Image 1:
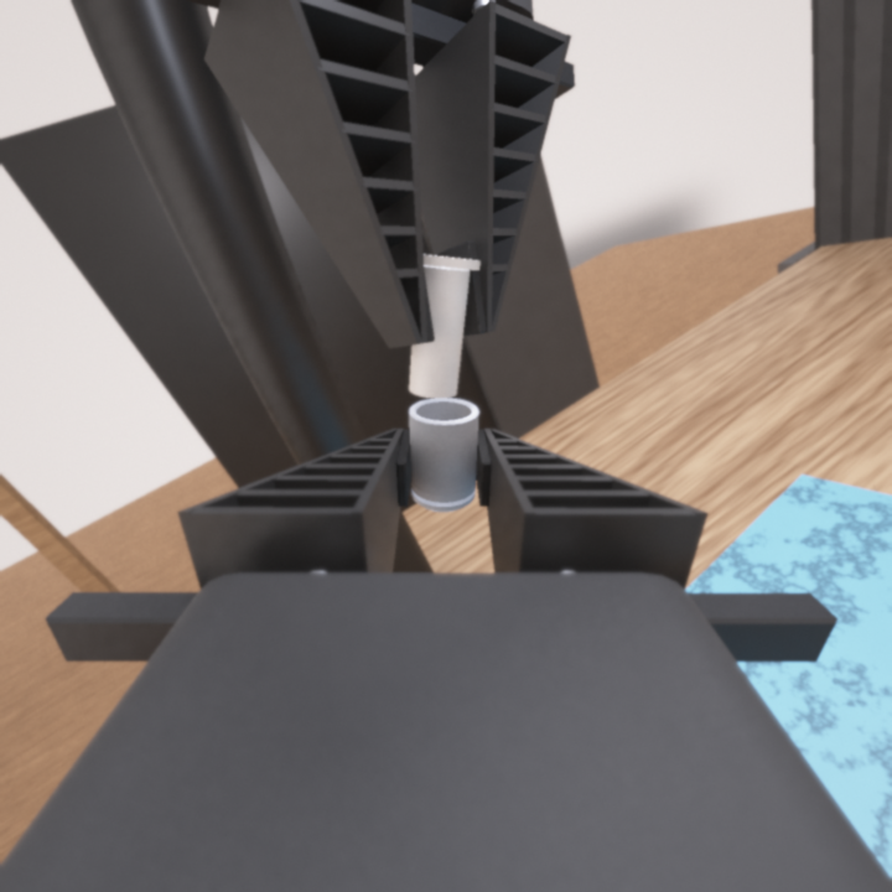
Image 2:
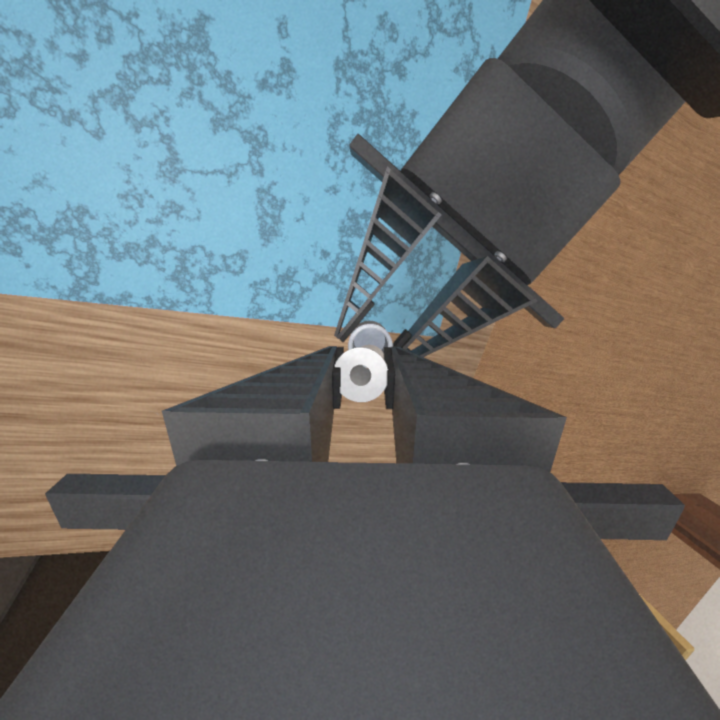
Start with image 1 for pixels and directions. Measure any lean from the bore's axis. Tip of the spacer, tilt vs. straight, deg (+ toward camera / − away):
2°

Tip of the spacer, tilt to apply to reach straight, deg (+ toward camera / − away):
-2°

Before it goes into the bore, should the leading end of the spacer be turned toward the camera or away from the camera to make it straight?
away

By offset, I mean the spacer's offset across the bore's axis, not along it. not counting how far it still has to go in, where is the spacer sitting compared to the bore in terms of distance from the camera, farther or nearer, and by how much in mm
farther, 4.2 mm

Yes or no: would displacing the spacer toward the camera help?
Yes

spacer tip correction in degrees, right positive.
5

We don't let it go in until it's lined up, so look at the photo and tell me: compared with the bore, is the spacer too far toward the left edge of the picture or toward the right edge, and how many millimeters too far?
Toward the left edge, 2.9 mm
